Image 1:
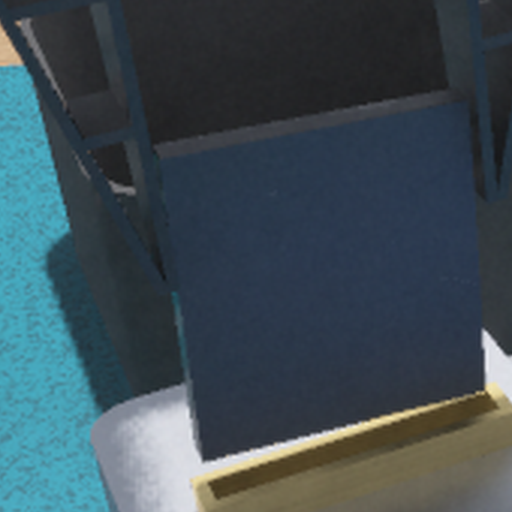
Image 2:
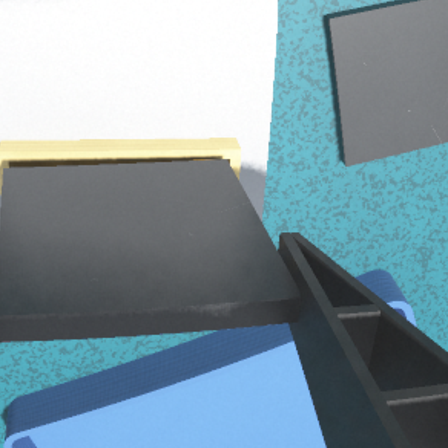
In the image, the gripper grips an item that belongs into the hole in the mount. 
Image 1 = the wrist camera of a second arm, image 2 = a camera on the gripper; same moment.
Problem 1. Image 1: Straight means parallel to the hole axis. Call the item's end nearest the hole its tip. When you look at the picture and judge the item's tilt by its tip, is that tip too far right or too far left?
The tip is too far left.
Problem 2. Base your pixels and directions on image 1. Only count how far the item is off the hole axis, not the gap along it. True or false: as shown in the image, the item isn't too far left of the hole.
False
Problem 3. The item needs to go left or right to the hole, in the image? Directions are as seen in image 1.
Right
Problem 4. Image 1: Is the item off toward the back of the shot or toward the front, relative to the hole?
Toward the back
